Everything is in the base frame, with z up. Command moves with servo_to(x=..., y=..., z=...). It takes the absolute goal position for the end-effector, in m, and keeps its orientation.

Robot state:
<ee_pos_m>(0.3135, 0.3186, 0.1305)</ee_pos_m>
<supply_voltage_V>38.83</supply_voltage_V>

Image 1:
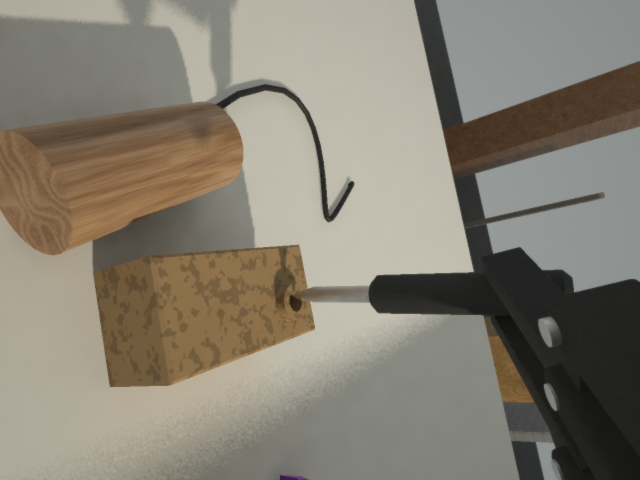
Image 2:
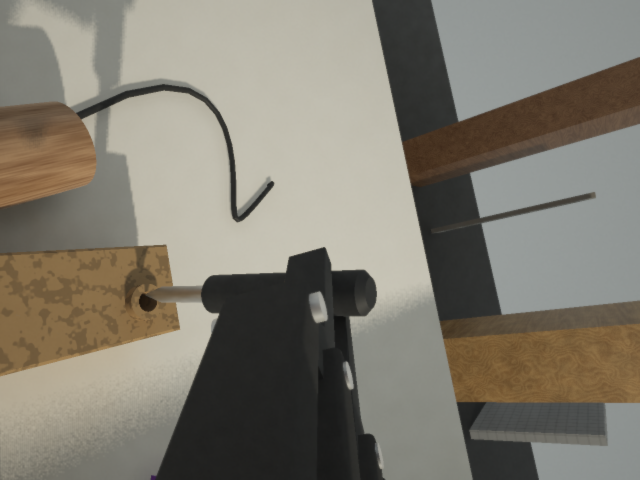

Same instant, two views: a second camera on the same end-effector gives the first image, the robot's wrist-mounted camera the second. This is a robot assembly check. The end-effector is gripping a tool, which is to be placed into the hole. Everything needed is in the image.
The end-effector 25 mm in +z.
servo_to(x=0.3135, y=0.3186, z=0.1555)
